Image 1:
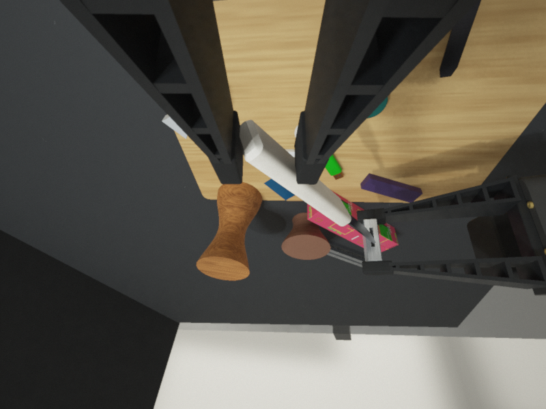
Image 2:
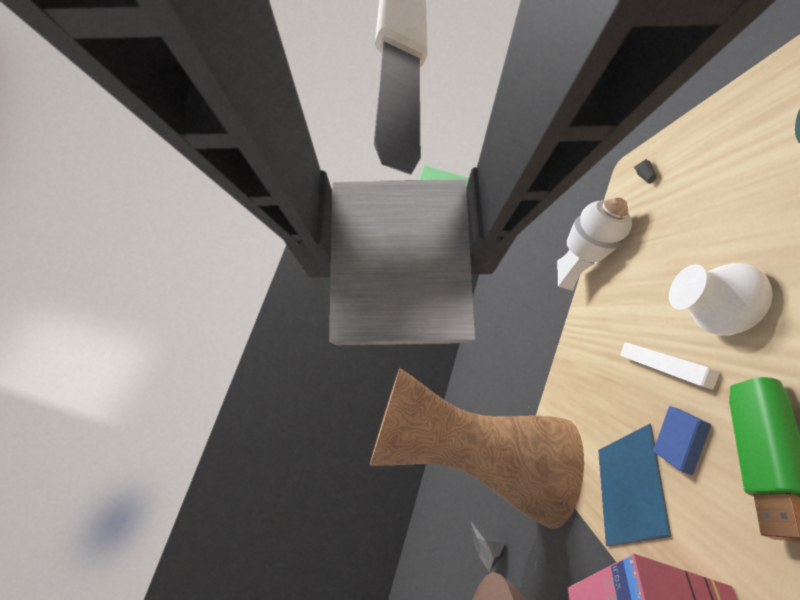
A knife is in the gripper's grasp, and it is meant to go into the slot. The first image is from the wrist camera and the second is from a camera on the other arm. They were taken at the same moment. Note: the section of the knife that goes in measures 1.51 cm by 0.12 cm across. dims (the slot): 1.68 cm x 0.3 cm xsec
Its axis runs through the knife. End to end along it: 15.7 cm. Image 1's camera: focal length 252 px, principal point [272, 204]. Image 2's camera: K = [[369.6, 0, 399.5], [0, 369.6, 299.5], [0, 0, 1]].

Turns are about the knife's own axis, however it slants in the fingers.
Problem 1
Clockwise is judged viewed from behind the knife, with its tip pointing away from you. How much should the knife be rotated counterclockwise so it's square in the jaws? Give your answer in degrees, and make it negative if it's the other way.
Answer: -20
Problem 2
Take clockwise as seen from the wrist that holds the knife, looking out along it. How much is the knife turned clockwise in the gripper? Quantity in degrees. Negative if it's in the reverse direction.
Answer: -20
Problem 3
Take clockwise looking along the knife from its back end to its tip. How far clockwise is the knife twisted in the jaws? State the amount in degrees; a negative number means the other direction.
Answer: -20
